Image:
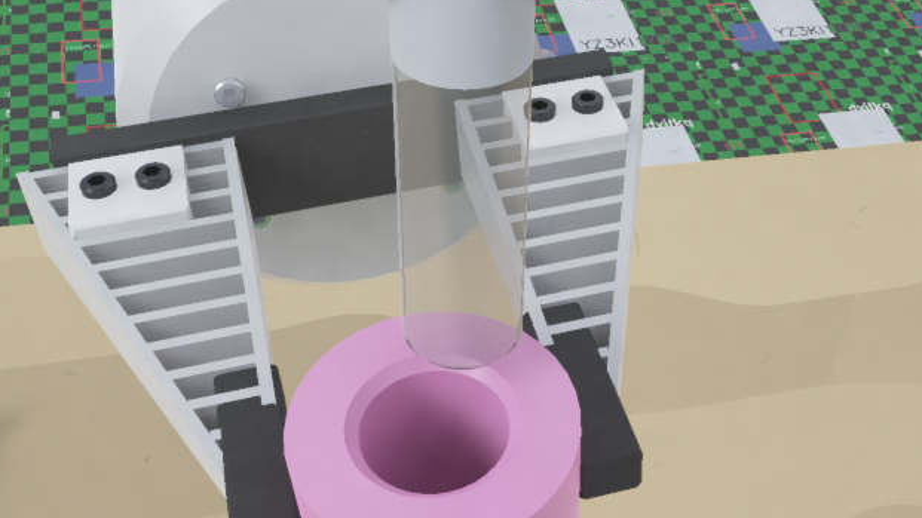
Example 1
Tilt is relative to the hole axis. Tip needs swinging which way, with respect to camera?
Away from the camera.
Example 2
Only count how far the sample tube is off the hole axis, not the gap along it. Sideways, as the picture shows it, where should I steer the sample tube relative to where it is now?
Further left
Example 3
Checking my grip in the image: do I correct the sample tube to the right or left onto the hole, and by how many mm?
Left, 4.3 mm
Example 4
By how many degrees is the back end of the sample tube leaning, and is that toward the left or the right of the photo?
4°, toward the right.
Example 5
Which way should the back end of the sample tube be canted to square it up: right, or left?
It should be canted left.
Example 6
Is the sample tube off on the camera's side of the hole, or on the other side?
the other side
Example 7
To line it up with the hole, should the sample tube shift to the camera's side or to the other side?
the camera's side
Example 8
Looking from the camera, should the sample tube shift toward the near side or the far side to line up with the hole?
Near side
